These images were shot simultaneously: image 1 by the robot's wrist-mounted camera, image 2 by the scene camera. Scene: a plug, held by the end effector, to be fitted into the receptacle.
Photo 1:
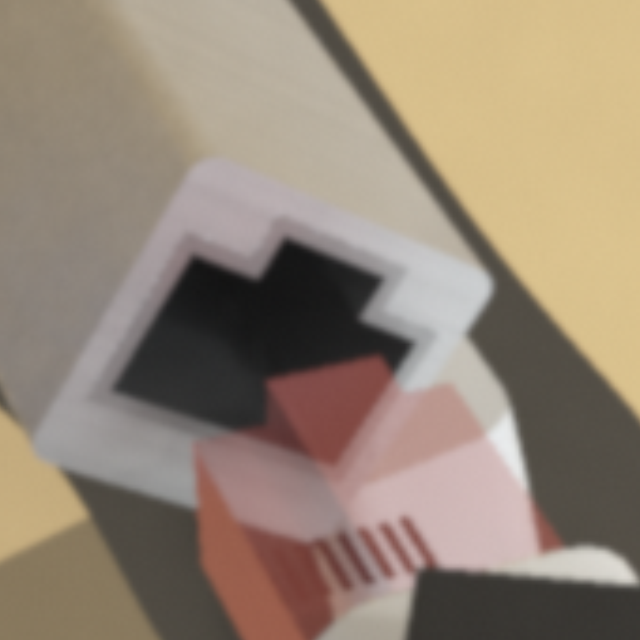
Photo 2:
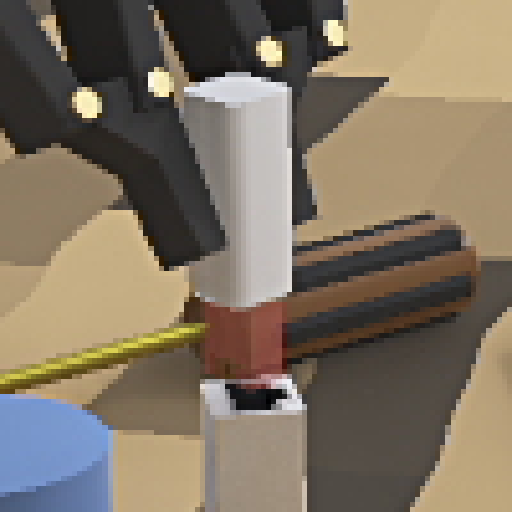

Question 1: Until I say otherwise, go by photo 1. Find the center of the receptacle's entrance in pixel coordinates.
[267, 365]
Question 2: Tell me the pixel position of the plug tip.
[324, 470]
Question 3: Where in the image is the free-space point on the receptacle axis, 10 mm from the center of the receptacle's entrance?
[354, 506]
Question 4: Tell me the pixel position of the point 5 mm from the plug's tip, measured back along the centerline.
[367, 542]
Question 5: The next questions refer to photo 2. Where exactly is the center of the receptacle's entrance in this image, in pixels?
[251, 396]
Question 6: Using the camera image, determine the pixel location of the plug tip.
[242, 378]
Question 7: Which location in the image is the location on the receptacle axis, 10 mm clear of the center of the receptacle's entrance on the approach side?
[250, 339]
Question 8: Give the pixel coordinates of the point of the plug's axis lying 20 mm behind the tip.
[240, 263]
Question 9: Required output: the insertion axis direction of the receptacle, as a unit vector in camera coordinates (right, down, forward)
[0.03, 0.93, 0.37]
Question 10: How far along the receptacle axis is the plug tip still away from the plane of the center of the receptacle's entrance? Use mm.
4 mm
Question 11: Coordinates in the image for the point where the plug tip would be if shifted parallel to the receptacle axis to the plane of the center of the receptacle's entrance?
[243, 402]
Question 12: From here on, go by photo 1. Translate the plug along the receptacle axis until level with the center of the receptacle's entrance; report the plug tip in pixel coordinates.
[289, 412]
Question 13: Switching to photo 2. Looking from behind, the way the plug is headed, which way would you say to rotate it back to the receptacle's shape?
Clockwise.
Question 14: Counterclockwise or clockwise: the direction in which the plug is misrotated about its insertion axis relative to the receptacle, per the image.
counterclockwise
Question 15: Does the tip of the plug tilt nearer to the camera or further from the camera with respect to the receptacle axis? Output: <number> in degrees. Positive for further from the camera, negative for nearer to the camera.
0
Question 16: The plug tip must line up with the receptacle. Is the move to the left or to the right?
right
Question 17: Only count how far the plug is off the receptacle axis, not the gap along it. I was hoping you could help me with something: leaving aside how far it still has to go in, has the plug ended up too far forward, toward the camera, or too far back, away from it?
forward
